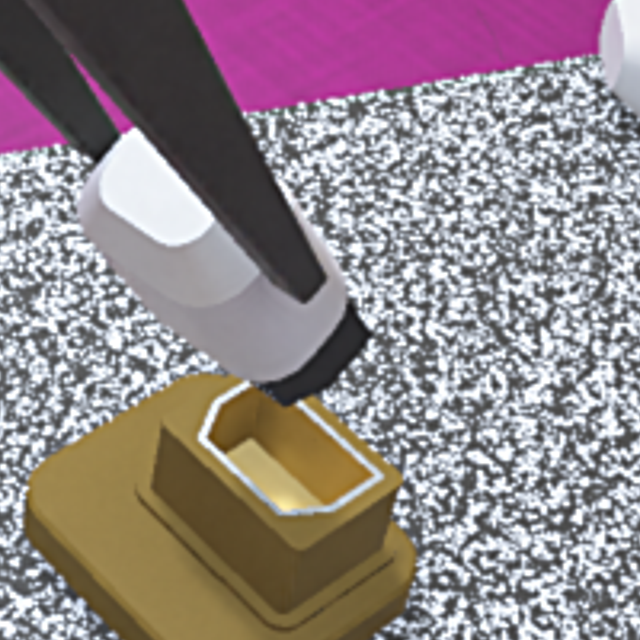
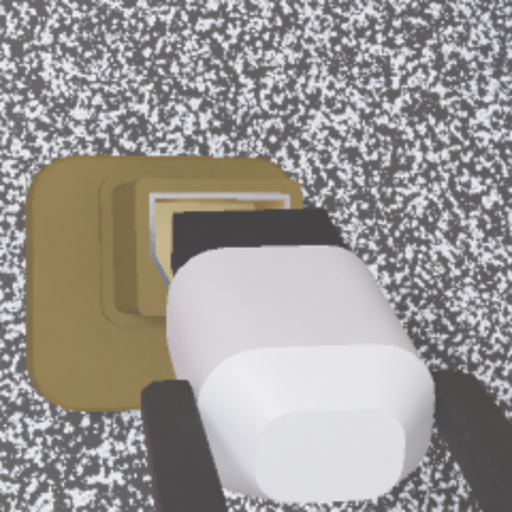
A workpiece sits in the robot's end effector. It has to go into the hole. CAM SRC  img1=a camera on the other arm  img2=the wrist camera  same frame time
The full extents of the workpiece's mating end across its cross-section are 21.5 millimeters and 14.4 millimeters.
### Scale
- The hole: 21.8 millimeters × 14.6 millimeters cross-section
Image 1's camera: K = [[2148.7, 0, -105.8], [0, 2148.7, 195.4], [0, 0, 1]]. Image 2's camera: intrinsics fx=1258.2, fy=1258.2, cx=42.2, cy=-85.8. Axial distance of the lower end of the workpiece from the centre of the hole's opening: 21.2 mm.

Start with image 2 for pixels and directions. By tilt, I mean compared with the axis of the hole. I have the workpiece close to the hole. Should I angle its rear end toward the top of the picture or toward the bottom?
Top

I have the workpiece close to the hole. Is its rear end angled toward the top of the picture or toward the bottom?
Bottom

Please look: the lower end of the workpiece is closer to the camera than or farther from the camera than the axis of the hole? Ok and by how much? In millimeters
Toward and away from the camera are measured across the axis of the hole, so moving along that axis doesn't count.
3.7 mm closer

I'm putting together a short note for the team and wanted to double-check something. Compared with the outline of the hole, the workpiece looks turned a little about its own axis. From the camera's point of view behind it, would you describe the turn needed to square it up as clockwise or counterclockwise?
Clockwise

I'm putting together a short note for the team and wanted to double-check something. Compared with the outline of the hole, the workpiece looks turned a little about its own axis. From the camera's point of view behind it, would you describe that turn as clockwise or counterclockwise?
Counterclockwise

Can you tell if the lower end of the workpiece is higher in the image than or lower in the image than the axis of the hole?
lower

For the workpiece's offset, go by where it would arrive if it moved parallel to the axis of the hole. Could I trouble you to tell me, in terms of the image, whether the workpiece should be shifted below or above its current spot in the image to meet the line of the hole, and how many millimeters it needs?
Above, 1.5 mm

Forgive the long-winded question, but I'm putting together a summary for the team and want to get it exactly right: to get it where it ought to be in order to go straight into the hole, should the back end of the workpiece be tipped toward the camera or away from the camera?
Away

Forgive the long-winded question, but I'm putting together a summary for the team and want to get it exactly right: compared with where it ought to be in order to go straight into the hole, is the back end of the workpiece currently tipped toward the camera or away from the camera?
Toward
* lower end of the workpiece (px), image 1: [278, 337]
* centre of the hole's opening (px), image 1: [281, 449]
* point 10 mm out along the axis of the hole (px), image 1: [292, 402]
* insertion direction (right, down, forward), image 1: [-0.02, 0.71, 0.71]
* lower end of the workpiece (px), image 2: [246, 255]
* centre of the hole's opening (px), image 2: [222, 246]
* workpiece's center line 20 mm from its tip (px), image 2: [280, 336]
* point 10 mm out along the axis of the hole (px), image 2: [243, 244]
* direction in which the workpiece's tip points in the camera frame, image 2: [-0.06, -0.25, 0.97]
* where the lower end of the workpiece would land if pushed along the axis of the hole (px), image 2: [200, 256]
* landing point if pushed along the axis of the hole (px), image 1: [255, 437]
